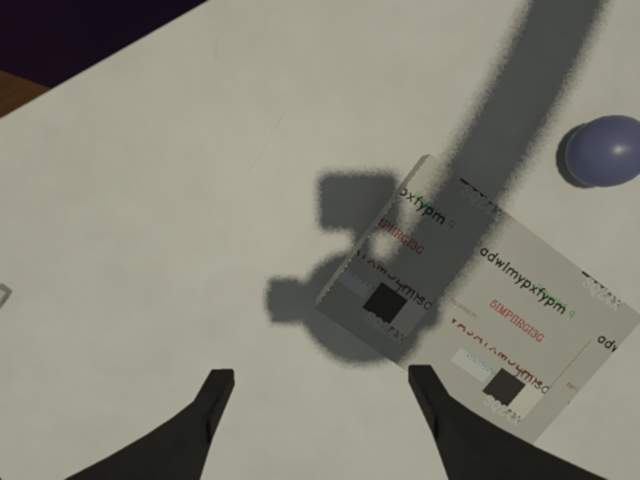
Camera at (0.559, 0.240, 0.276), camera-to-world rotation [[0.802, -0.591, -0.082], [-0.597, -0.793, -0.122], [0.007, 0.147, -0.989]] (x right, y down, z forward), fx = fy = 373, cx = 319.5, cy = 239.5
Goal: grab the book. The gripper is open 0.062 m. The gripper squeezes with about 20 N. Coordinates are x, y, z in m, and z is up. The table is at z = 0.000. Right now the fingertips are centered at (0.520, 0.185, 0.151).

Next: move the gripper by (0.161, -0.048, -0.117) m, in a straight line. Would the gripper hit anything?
No

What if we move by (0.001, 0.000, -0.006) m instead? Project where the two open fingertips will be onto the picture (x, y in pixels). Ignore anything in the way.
(240, 368) and (405, 364)

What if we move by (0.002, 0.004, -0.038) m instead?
(251, 326) and (386, 323)
